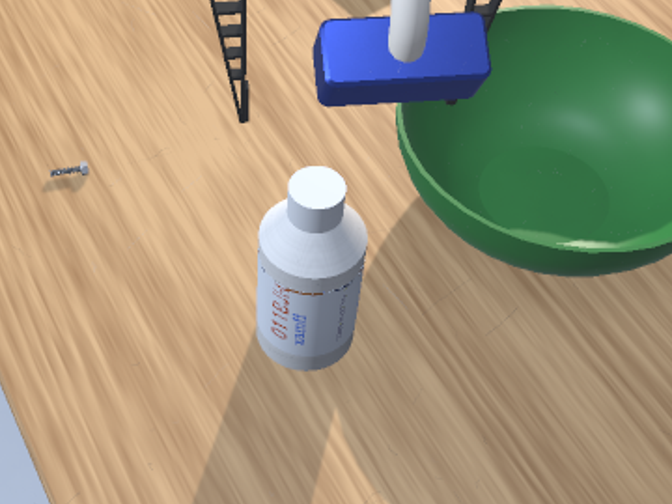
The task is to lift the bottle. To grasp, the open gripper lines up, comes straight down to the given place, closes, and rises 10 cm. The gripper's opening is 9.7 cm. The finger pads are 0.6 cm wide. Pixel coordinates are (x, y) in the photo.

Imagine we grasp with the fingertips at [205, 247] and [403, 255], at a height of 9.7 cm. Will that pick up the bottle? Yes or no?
No
